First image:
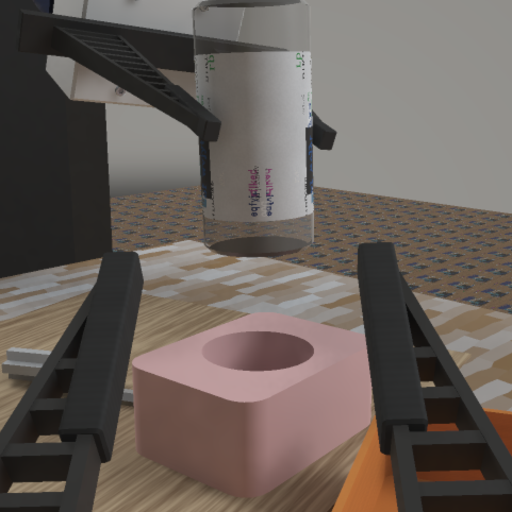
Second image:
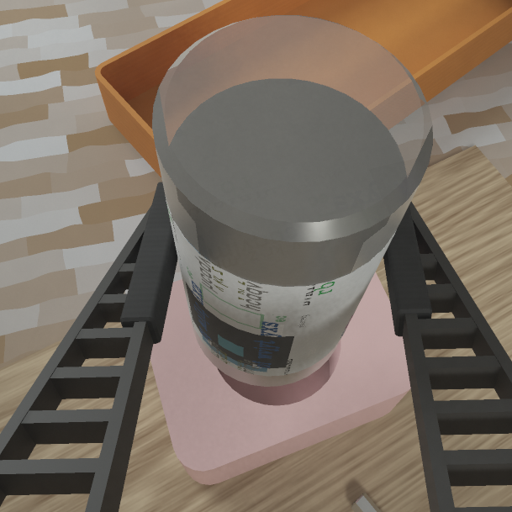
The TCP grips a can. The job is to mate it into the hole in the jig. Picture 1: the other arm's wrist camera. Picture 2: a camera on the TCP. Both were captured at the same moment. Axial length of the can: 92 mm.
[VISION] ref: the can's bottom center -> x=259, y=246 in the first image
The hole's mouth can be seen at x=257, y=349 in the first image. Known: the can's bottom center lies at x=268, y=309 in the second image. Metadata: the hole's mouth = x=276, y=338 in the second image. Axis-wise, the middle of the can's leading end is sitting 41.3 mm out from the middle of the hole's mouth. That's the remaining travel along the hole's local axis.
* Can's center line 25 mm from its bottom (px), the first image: x=257, y=183
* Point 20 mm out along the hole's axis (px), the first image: x=257, y=302
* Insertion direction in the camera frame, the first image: [0.00, 0.97, 0.25]
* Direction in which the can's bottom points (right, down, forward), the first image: [0.03, 0.97, 0.23]
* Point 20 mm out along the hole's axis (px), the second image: x=279, y=318
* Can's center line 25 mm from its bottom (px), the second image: x=273, y=276
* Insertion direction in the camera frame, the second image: [-0.07, 0.53, 0.84]
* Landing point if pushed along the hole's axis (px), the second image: x=265, y=353
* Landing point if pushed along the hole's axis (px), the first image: x=259, y=344
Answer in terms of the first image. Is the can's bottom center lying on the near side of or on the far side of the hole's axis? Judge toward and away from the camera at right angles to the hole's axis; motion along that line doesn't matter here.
Far side
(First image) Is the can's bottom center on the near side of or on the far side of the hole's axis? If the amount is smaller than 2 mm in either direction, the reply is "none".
Far side
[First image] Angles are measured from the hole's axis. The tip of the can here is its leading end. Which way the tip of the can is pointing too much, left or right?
It points too much to the right.
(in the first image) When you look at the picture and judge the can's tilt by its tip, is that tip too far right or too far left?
The tip is too far right.
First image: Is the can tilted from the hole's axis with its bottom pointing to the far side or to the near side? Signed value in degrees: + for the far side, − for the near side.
-1
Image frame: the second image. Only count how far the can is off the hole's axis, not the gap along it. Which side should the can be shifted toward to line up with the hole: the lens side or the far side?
the far side
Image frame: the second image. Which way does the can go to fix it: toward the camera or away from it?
Away from the camera, 6 mm.
